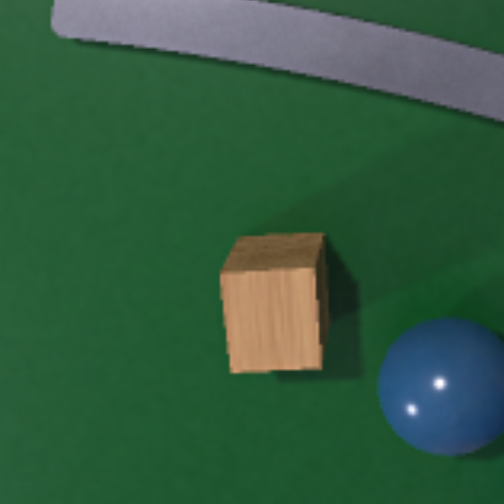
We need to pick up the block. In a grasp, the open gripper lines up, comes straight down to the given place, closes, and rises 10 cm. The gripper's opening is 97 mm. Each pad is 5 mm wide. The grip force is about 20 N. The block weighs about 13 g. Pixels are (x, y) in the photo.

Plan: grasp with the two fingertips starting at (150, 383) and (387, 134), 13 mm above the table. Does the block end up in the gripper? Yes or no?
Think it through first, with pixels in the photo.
Way in: clear.
The fingers overlap it by 20 mm from their tips.
They meet a corner or a slope.
That's too steep for friction to hold.
Answer: No
